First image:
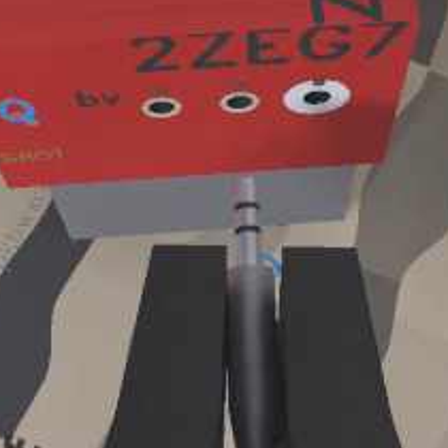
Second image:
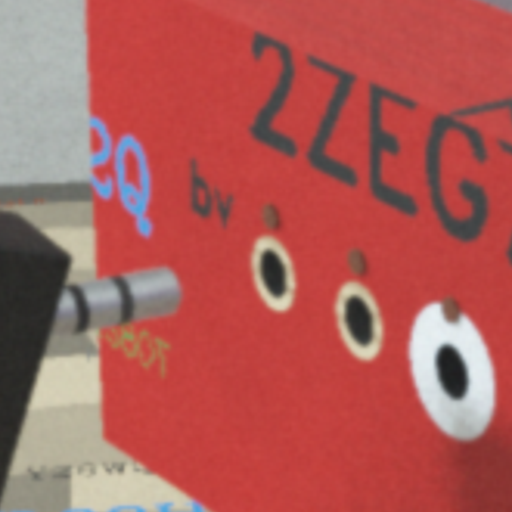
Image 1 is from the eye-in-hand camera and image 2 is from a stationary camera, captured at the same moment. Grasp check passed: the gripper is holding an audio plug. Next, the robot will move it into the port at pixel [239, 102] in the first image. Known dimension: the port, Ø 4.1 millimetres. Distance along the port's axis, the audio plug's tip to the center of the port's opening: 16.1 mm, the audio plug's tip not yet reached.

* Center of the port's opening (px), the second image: (359, 320)
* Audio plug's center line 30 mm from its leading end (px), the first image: (254, 395)
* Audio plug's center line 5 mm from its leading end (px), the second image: (112, 301)
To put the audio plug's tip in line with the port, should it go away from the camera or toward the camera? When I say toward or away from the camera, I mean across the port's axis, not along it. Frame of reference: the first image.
Away
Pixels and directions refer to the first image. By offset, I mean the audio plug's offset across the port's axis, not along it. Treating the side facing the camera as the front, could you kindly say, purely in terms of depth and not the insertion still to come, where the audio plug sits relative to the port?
In front of it
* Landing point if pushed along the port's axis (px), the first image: (238, 81)
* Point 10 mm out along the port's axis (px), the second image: (247, 350)
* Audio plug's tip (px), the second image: (174, 289)
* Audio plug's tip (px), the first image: (245, 179)
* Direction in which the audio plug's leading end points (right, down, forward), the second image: [0.81, -0.18, 0.56]
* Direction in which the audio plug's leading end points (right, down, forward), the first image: [-0.05, -0.85, 0.52]
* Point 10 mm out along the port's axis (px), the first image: (244, 160)
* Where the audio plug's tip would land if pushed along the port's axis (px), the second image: (358, 243)
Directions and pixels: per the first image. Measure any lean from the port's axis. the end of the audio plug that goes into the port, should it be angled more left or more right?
left
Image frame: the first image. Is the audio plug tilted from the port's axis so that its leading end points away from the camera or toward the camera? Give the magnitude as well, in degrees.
Away, 1.7°
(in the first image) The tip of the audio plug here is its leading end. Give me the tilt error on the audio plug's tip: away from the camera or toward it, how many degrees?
Away from the camera, 1.7°
